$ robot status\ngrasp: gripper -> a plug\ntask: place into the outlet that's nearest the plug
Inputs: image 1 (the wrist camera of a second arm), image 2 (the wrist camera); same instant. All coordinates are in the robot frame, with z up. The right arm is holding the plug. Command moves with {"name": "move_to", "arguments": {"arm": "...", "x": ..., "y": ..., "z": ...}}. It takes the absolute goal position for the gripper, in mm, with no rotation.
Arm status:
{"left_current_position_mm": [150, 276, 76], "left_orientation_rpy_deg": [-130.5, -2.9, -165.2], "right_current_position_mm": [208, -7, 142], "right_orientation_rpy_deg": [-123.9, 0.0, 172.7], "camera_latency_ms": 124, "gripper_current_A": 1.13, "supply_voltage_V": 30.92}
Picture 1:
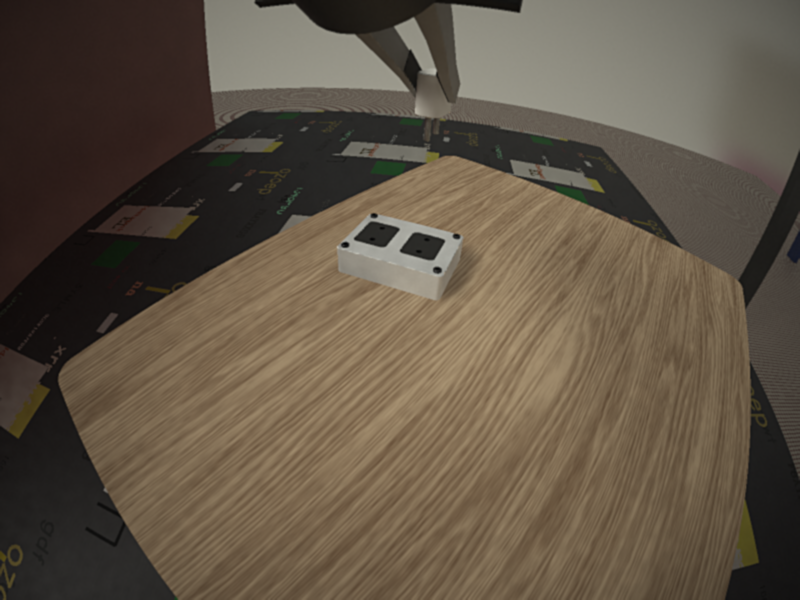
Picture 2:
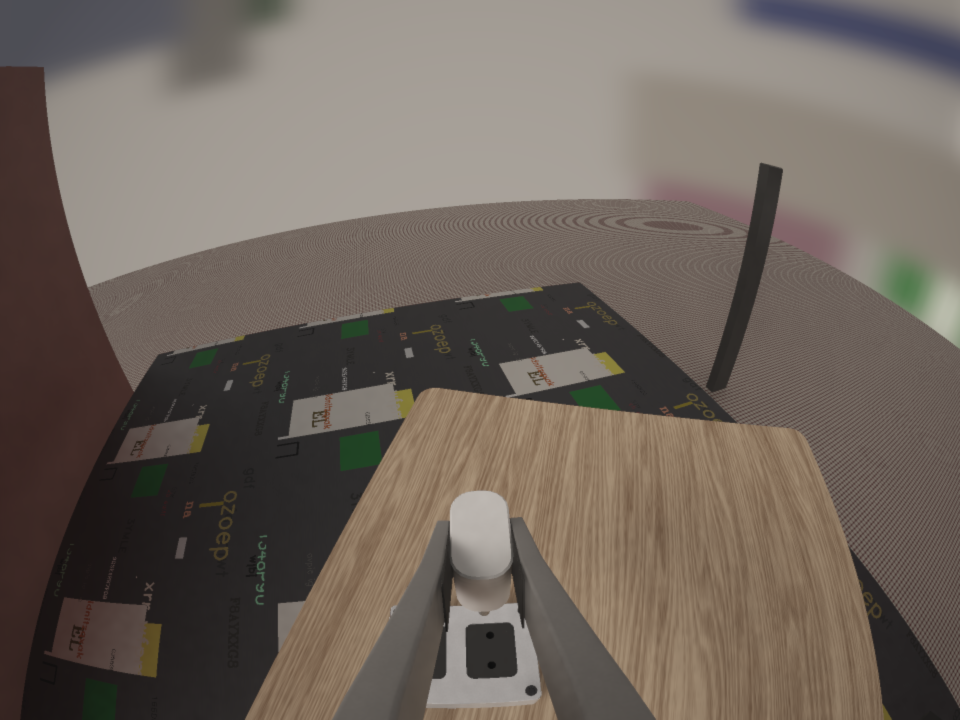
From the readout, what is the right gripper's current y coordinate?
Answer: -7
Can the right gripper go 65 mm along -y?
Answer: {"name": "move_to", "arguments": {"arm": "right", "x": 208, "y": -72, "z": 142}}
